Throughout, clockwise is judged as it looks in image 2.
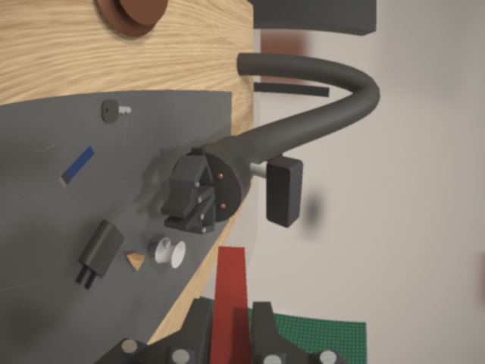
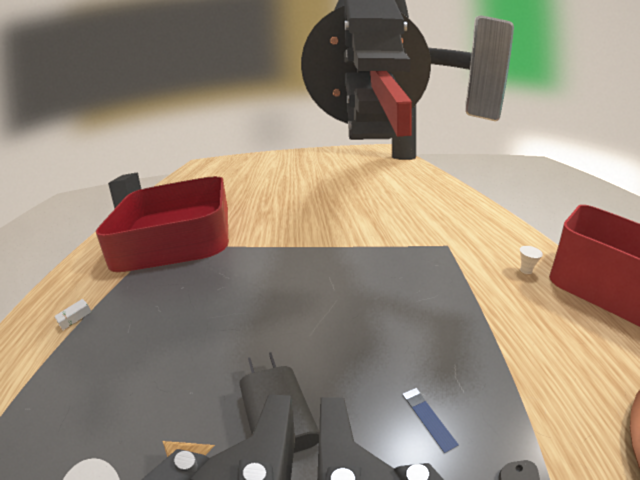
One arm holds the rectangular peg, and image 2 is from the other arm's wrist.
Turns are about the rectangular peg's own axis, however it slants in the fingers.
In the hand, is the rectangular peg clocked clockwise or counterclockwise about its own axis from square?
Counterclockwise
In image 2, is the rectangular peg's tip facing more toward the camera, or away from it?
Toward
